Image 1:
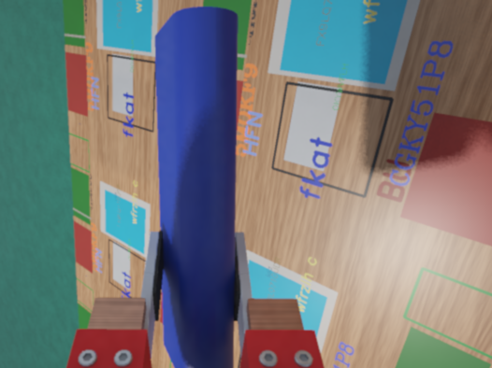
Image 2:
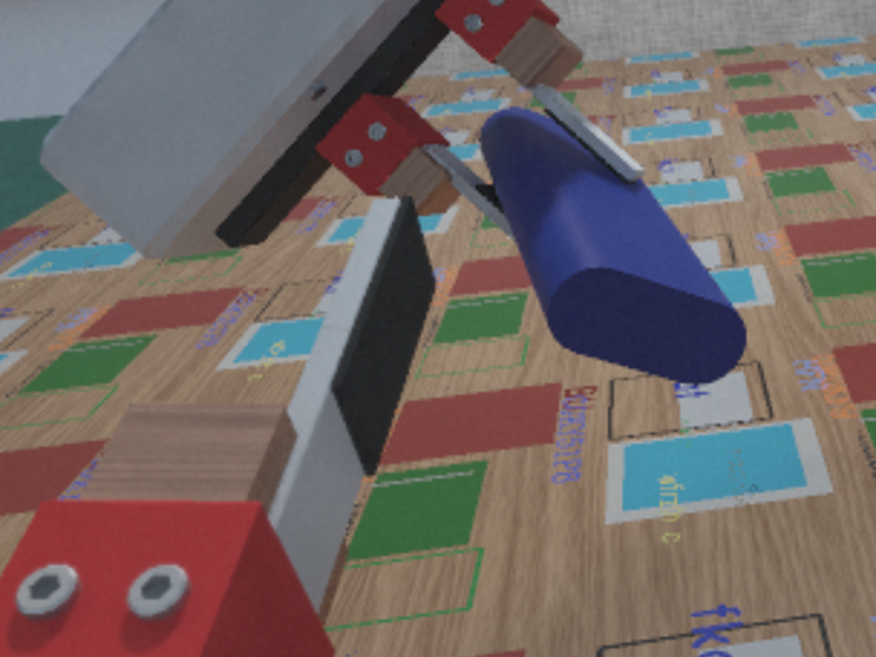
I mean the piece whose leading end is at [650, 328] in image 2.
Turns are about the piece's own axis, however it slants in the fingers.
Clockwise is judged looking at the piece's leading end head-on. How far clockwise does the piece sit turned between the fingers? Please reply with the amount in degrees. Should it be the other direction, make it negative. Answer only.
-17
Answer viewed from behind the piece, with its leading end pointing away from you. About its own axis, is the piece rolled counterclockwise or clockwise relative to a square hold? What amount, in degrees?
17 deg clockwise
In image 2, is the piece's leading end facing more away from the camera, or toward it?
toward
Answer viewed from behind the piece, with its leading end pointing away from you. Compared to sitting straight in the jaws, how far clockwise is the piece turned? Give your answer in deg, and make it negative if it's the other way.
+17
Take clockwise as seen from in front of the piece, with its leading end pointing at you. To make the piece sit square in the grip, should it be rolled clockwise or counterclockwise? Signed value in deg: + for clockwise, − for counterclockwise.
+17
